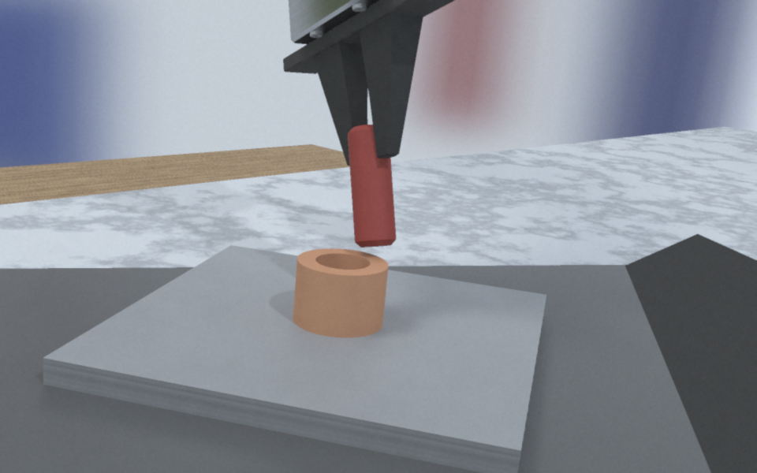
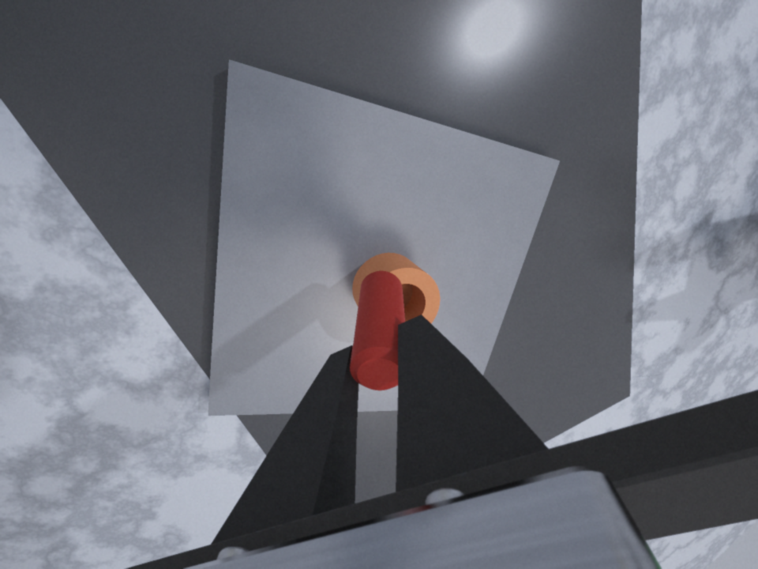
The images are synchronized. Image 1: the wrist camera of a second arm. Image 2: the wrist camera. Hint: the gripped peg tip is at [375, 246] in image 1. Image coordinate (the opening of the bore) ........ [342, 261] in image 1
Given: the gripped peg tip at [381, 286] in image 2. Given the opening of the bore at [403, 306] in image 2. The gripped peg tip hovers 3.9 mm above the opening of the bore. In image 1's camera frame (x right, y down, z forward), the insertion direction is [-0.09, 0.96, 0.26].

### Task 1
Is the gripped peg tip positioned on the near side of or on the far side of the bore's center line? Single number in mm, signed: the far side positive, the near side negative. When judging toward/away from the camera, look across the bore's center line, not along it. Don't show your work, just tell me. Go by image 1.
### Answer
10.2
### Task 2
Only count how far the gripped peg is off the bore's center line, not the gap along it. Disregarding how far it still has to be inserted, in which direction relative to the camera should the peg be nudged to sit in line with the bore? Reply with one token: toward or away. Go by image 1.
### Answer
toward
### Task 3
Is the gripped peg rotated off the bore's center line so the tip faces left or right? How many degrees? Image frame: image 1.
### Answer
right, 9 degrees
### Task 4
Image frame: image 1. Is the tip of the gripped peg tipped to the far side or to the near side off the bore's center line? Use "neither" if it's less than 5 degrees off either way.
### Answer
near side
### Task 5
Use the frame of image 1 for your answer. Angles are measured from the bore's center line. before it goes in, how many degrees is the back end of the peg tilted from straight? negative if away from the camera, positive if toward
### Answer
-17°
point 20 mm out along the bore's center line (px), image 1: [347, 206]
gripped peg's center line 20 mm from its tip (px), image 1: [372, 192]
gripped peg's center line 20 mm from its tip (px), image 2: [380, 318]
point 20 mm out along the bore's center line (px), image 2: [422, 329]
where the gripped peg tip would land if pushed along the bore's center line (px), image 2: [378, 282]
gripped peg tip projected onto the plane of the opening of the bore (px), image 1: [374, 256]
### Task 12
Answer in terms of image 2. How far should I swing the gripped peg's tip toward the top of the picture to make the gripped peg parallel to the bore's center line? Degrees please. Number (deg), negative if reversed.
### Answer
-9
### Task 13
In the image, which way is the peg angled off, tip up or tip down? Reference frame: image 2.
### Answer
Tip up
